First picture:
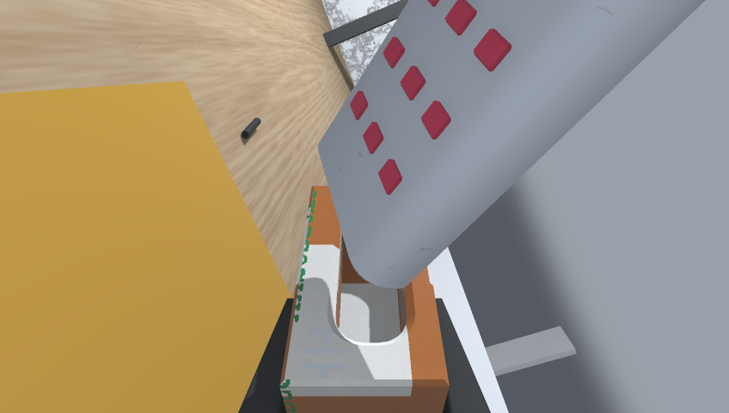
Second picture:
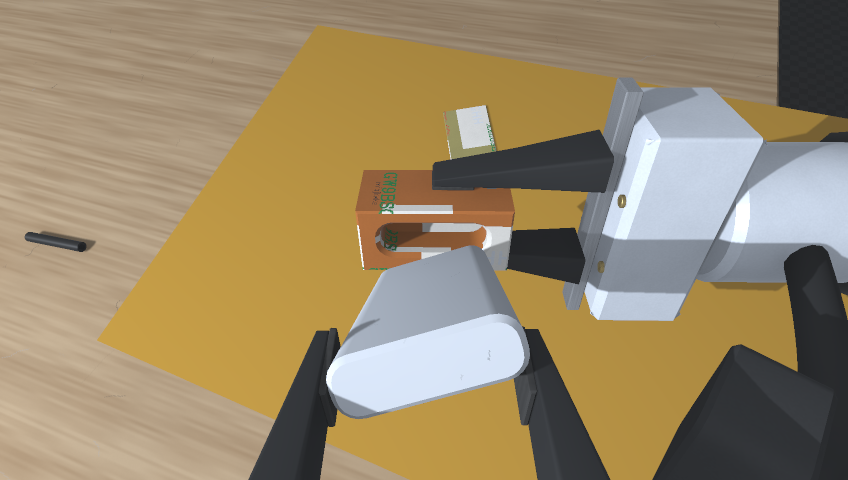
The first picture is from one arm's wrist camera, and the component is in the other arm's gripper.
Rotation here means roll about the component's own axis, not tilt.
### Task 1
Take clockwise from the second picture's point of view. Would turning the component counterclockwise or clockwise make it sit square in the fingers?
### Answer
clockwise
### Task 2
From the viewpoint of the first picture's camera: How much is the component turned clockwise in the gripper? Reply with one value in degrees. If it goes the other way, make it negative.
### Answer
-16
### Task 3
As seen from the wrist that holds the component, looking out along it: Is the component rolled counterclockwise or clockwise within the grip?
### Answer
counterclockwise
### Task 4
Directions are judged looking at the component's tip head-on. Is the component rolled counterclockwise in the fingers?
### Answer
no
